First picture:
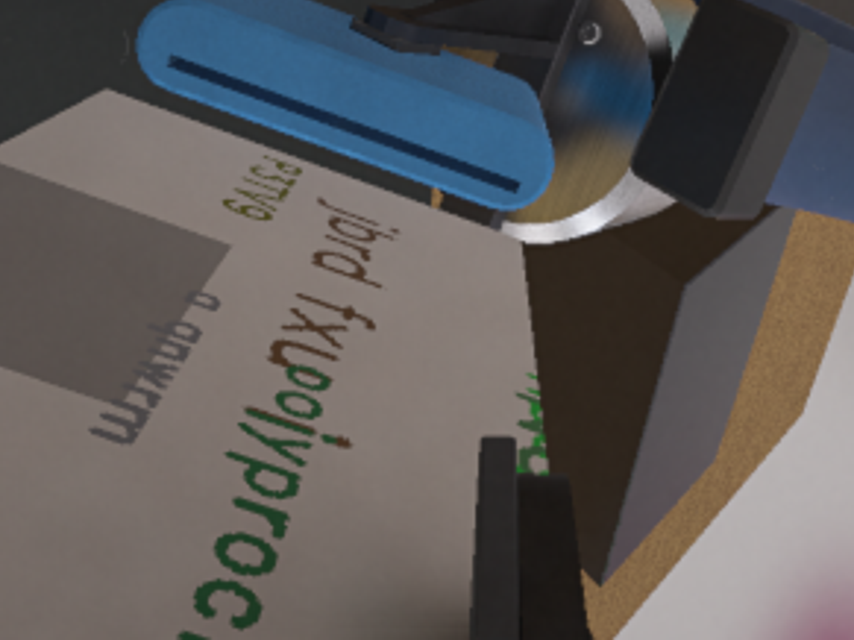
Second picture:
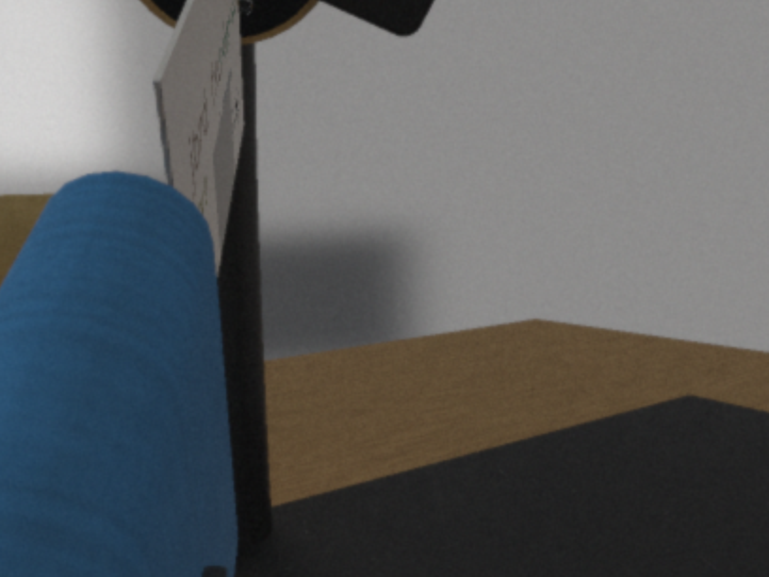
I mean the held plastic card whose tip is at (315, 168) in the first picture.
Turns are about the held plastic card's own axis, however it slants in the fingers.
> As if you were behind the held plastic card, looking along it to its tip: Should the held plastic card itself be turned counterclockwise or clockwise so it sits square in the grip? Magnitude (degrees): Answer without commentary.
Counterclockwise, 18°
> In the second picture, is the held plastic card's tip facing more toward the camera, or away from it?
Toward
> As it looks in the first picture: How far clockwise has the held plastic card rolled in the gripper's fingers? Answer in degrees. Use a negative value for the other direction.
18
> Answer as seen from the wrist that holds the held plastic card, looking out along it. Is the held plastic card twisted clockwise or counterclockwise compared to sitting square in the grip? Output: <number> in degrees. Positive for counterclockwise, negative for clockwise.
-18
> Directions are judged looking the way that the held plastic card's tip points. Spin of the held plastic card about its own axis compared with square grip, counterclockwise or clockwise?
Clockwise
